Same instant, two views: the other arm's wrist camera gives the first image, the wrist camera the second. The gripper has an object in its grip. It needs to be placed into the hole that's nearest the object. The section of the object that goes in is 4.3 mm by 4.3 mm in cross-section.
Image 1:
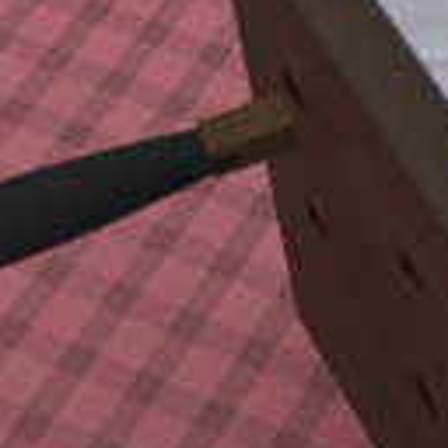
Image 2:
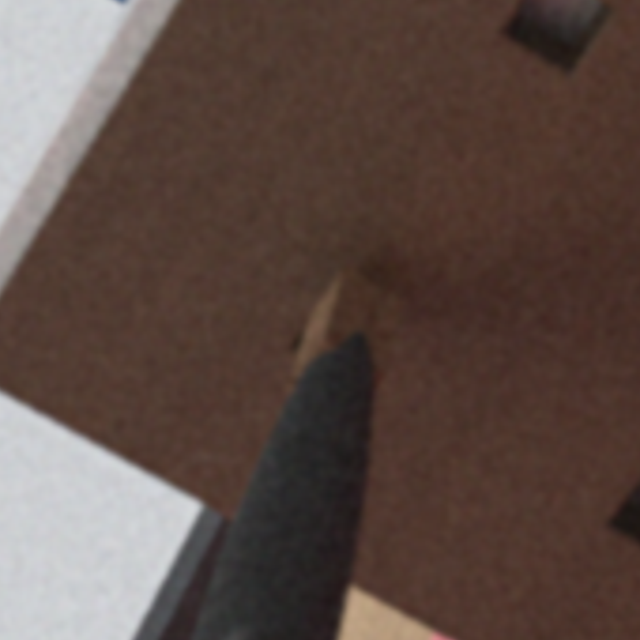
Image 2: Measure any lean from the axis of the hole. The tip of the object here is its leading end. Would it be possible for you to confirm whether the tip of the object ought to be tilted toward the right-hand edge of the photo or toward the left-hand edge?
It ought to be tilted toward the left-hand edge.

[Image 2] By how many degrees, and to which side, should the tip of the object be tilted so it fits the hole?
2° to the left

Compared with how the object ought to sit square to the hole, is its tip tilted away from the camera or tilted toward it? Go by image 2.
Toward it

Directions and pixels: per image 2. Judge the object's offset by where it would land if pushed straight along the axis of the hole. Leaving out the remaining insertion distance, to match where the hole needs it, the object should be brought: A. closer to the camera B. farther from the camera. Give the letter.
B
